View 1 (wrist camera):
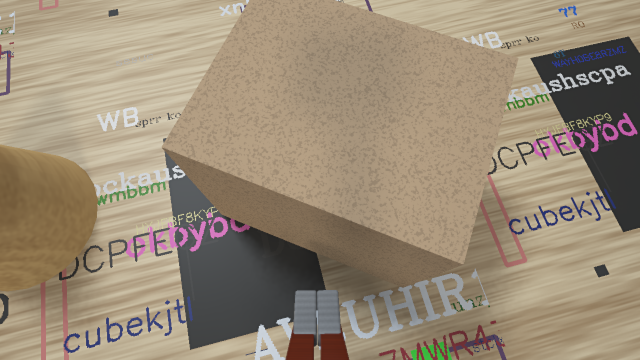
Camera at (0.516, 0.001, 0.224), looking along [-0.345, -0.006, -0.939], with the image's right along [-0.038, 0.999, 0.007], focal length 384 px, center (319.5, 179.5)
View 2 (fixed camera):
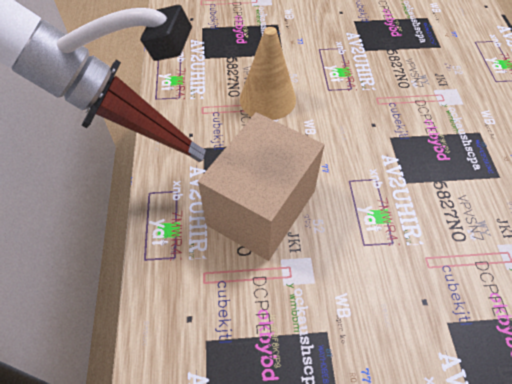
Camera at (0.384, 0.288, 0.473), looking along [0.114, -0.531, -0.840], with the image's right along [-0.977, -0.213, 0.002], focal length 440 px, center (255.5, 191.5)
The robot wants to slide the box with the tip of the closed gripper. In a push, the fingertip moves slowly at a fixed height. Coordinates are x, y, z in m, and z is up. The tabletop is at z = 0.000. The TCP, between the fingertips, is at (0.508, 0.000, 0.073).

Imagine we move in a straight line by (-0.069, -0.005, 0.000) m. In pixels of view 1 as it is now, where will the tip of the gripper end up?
(310, 132)

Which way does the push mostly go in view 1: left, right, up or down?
up

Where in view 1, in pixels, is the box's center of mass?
(341, 151)

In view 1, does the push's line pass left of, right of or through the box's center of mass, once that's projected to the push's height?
Left of it

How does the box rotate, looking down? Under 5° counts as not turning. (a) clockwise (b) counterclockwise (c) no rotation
a

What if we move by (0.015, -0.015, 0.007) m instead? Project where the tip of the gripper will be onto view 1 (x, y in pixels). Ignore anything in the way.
(271, 339)

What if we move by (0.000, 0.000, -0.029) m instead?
(316, 300)

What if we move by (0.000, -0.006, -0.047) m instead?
(304, 301)

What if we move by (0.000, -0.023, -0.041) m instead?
(269, 299)
